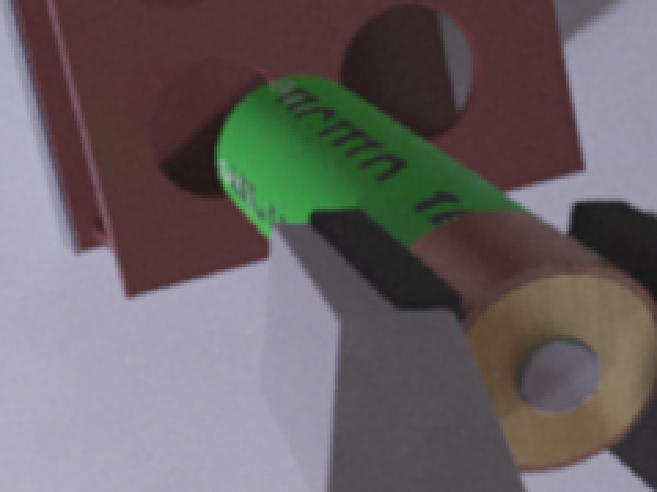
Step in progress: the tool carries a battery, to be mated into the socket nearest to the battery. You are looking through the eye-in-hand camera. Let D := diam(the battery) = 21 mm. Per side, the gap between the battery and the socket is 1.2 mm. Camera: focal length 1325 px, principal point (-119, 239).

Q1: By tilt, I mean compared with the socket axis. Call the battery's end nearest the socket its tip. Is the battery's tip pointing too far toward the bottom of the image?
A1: No
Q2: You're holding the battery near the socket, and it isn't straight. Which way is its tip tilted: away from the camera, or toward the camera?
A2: toward
